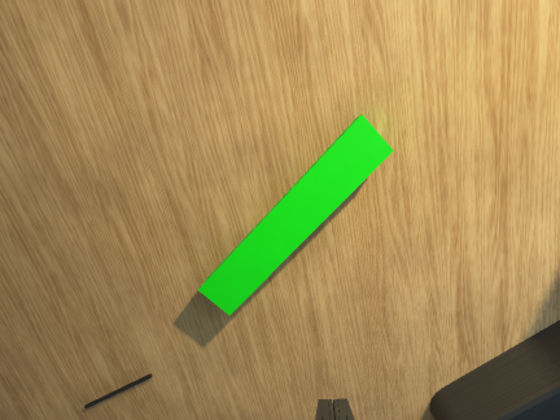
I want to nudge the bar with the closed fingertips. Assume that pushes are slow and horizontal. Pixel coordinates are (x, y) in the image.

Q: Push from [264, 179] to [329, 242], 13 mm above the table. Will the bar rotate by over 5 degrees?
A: Yes
